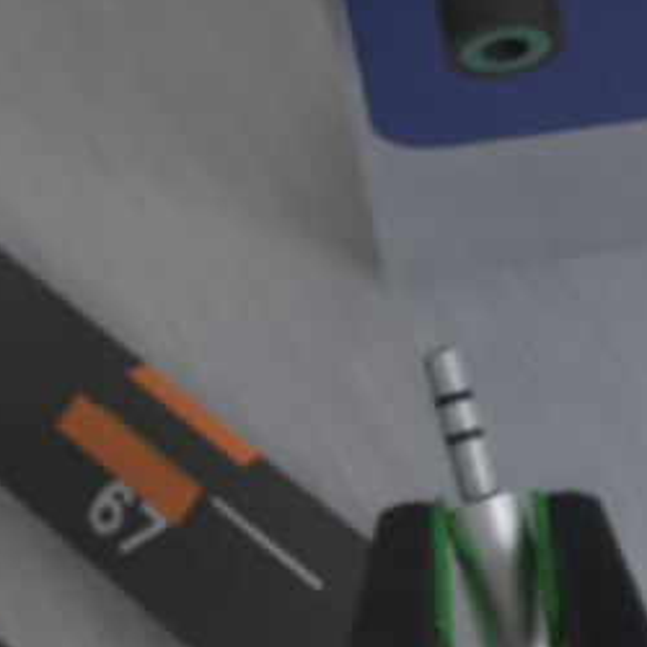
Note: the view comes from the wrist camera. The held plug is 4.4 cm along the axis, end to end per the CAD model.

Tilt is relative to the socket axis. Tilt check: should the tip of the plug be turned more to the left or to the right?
right
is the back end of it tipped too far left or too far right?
right
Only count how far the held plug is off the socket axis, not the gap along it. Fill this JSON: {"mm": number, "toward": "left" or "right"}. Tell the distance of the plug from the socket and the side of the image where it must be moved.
{"mm": 9, "toward": "right"}
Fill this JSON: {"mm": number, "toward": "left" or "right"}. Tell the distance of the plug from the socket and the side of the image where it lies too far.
{"mm": 9, "toward": "left"}
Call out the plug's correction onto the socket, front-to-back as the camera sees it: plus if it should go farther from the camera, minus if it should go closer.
-38 mm
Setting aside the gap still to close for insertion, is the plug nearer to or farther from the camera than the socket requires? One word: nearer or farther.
farther
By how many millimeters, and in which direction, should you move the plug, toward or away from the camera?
38 mm toward the camera
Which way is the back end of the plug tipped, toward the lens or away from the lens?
Away from the lens
